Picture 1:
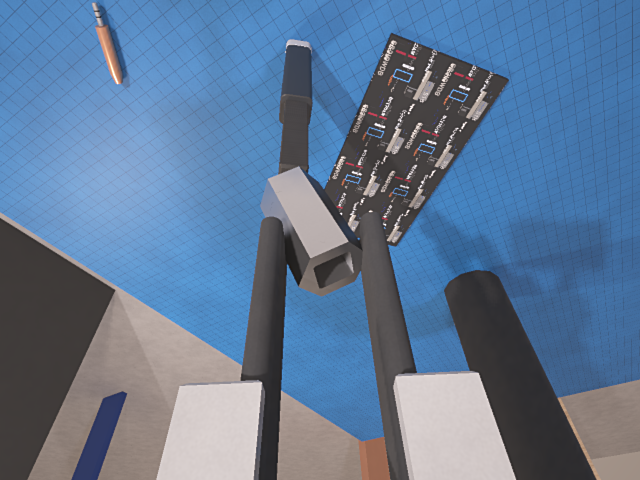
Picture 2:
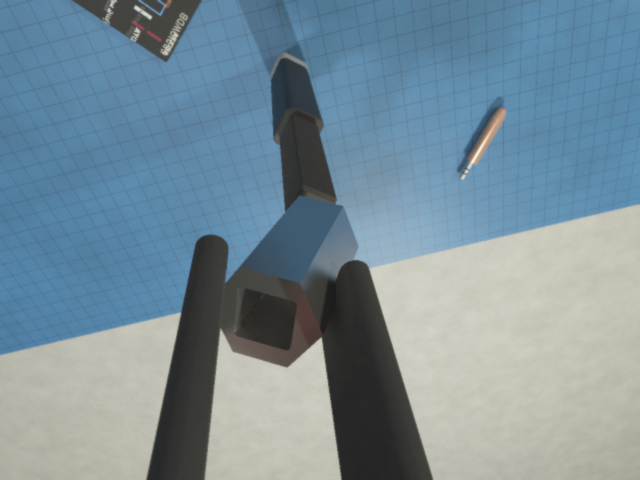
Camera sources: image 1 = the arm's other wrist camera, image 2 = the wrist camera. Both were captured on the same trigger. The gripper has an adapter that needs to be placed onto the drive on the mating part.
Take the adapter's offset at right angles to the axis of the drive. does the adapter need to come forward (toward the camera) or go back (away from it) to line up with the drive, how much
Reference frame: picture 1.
back, 1 mm
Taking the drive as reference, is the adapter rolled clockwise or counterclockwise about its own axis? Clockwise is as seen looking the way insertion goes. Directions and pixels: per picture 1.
counterclockwise
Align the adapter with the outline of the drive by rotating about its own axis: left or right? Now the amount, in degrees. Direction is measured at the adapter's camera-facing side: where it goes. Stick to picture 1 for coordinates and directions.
19° right
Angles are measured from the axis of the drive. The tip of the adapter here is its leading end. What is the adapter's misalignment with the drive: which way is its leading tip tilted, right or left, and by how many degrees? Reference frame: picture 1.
Left, 21 degrees
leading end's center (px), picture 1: (289, 193)
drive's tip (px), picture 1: (292, 179)
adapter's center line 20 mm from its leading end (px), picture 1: (307, 225)
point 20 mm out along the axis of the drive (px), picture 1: (291, 208)
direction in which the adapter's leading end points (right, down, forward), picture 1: [-0.39, -0.66, 0.64]
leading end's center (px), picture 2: (315, 235)
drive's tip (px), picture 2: (311, 209)
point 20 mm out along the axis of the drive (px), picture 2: (317, 246)
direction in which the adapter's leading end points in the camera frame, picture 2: [0.24, -0.42, 0.88]
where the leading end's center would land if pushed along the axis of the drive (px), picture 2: (312, 214)
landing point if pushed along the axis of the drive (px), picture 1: (290, 176)
